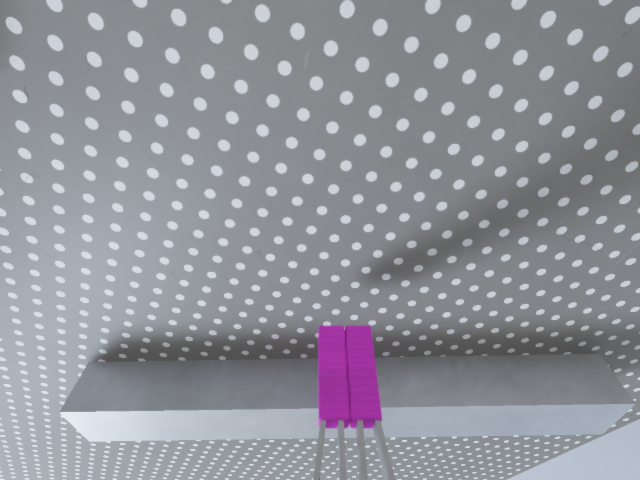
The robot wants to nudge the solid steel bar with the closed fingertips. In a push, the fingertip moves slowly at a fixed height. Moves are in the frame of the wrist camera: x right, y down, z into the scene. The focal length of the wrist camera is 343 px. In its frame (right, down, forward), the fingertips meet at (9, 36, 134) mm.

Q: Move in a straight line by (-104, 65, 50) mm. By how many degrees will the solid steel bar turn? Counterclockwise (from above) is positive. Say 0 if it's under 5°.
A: 14

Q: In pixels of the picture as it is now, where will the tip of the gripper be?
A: (144, 426)

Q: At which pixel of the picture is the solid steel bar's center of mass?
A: (342, 397)
